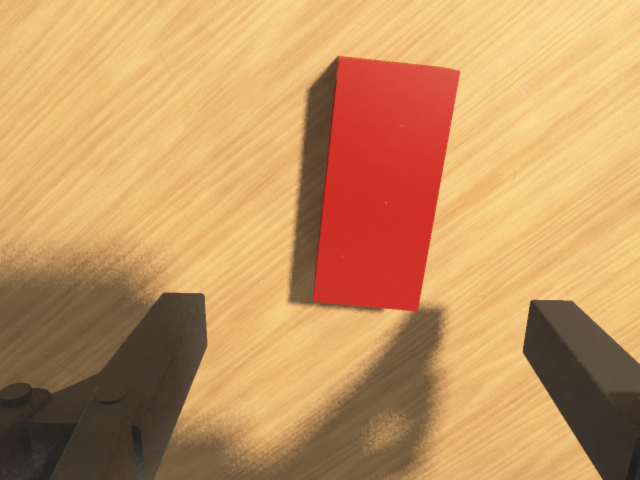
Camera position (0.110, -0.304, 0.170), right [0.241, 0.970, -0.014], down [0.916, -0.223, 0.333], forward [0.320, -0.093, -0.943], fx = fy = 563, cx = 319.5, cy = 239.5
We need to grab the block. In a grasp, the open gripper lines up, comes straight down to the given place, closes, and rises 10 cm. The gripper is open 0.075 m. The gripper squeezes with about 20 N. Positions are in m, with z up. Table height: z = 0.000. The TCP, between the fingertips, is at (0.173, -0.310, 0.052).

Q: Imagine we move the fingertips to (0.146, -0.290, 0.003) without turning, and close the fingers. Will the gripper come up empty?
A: No
